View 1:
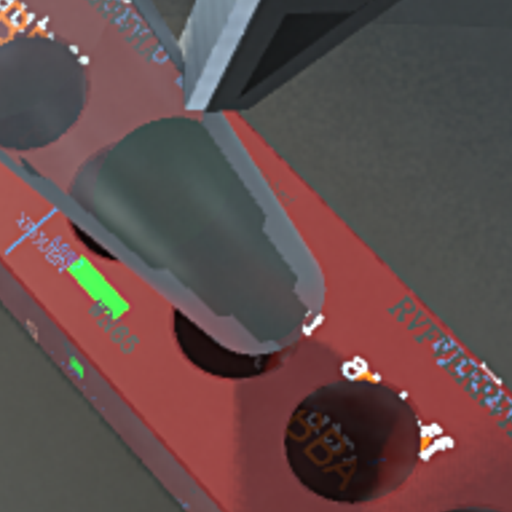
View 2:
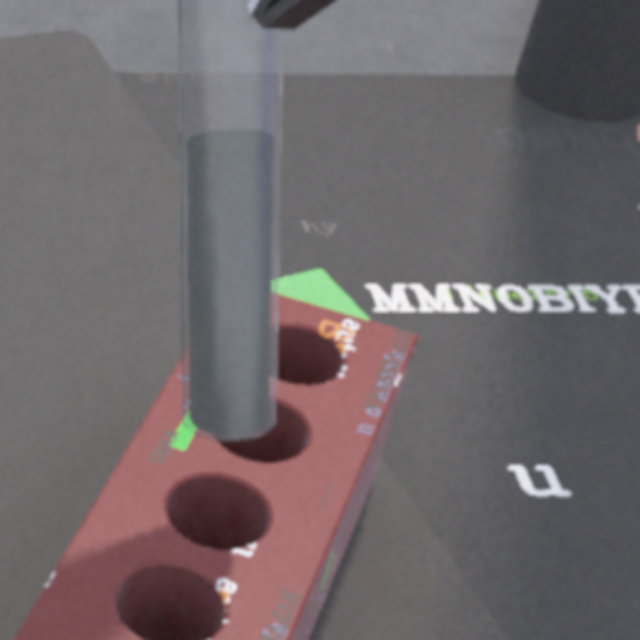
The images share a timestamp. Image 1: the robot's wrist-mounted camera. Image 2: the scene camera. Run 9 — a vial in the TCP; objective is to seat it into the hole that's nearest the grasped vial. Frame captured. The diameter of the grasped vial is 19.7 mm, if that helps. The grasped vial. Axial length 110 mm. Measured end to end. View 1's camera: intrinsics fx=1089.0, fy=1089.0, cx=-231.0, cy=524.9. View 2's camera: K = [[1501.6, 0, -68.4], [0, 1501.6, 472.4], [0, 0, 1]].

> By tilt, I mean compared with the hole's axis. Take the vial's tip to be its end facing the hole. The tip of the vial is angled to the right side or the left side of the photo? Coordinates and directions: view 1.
It is angled to the right side.
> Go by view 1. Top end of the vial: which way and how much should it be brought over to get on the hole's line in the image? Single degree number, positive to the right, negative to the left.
20°
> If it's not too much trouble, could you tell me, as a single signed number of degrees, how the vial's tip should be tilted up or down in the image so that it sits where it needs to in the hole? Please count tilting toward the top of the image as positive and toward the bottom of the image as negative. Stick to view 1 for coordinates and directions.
+2°
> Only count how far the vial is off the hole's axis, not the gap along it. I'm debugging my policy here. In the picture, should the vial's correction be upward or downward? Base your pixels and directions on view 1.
Upward
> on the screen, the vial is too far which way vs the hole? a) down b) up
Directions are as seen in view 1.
a
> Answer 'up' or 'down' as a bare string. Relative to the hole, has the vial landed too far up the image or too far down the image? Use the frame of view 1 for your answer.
down
